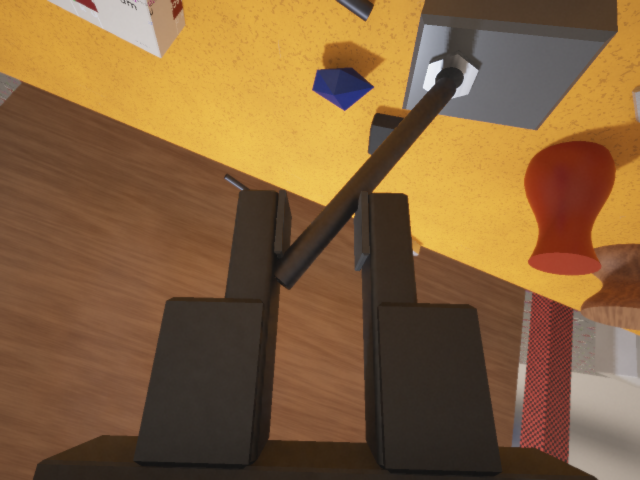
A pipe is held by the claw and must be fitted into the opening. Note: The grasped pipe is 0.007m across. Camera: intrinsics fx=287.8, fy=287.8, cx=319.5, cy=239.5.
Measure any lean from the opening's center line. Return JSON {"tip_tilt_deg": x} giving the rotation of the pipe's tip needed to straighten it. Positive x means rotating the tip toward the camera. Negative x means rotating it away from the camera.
{"tip_tilt_deg": 4.4}
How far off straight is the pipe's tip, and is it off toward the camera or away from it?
4.4°, away from the camera
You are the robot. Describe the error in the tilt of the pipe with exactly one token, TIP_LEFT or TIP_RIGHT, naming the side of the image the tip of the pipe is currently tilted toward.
TIP_RIGHT
